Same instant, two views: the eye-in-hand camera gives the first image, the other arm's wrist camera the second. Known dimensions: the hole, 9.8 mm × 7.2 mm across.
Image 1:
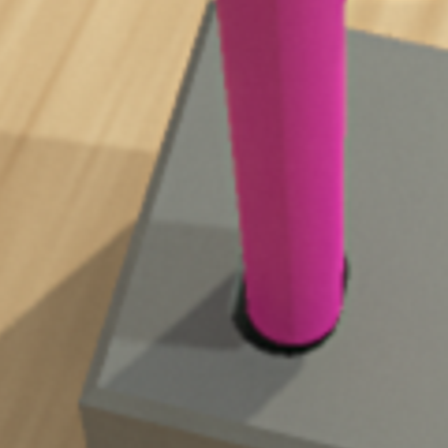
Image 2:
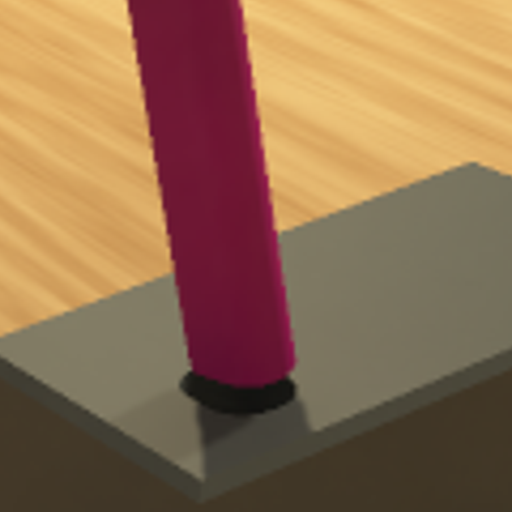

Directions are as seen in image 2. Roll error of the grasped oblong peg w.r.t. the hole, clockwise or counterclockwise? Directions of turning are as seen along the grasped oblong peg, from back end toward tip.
counterclockwise
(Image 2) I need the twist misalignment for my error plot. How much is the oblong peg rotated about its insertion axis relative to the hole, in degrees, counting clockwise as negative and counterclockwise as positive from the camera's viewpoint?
11.6°
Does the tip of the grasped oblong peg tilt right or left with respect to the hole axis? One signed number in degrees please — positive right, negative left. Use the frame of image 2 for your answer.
3.3
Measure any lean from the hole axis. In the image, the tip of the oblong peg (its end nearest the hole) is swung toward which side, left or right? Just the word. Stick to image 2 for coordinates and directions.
right
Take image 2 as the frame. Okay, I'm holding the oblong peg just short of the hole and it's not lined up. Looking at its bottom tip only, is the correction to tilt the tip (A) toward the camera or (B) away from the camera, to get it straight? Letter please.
A
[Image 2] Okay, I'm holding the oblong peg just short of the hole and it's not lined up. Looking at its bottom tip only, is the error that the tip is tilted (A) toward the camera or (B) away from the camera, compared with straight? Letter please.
B
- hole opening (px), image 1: (289, 287)
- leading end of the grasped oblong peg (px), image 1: (295, 280)
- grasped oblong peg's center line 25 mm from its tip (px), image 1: (285, 66)
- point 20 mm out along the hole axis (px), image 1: (307, 134)
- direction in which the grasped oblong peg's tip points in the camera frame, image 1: [0.06, 0.56, 0.82]
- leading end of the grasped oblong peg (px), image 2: (242, 361)
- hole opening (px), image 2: (238, 386)
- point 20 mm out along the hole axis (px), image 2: (213, 136)
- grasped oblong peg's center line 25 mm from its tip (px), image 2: (191, 50)
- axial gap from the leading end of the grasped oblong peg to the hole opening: 2.1 mm
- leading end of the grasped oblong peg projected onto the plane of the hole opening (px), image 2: (245, 386)
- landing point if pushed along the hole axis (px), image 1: (293, 294)
